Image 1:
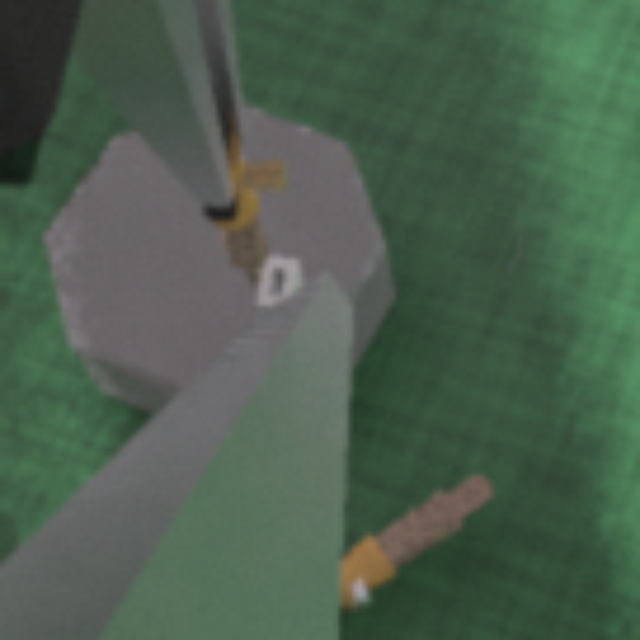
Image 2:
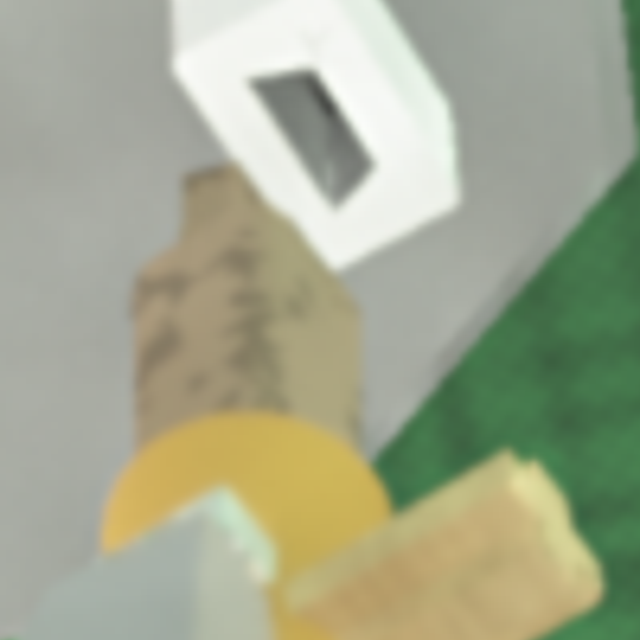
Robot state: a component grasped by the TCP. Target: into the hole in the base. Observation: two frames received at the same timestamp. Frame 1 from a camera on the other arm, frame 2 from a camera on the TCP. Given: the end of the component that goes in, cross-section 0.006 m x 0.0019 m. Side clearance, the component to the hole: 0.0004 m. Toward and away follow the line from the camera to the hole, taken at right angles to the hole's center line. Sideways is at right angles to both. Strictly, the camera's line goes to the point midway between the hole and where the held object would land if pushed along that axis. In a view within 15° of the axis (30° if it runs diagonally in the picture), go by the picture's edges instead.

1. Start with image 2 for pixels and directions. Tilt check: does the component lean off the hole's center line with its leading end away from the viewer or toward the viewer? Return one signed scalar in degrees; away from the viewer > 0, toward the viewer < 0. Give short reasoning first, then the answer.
Leading end at [247, 196]
20 mm back along its center line: [248, 448]
If it were straight, that would be at [248, 448]
The difference has a component of 0.0 px toward the viewer
At about 24.98 px/mm, that's 0.0 / 24.98 = 0.0 mm
Its back end leans asin(0.0 / 20) = 0° that way
So: 0

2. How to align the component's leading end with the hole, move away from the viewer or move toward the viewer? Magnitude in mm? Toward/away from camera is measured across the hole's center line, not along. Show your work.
Image 2: leading end at [247, 196], hole at [318, 132]
Image 1: leading end at [258, 276], hole at [277, 281]
Let g be the gap along the axis, d the offset away from image 2's camera, and s the offset to the right in image 2
s ≈ -2.9 mm
In image 2 it looks 2.4 mm out along the axis: 0.42 g + 0.91 d + 0.02 s = 2.4
In image 1 it looks 2.1 mm out along the axis: 0.52 g - 0.51 d - 0.69 s = 2.1
Solving: g = 2.0 mm, d = 1.8 mm
So: Toward, 1.8 mm

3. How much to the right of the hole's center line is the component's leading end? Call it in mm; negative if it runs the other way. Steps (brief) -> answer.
Leading end at [247, 196], hole at [318, 132]
Gap along the axis ≈ 2.1 mm
Pushed straight in, it lands at [247, 174]
Its miss has a component of 71.9 px to the left
Scale that way ≈ 24.99 px/mm
Offset = 71.9 / 24.99 = 2.9 mm
So: -2.9

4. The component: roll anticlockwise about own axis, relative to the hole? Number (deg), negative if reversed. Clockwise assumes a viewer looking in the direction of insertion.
+4
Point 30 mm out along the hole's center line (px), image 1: [248, 201]
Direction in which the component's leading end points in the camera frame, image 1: [0.02, 0.44, 0.90]
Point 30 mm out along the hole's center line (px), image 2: [335, 519]
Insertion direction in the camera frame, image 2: [-0.02, -0.45, 0.89]
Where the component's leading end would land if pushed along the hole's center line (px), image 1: [260, 281]
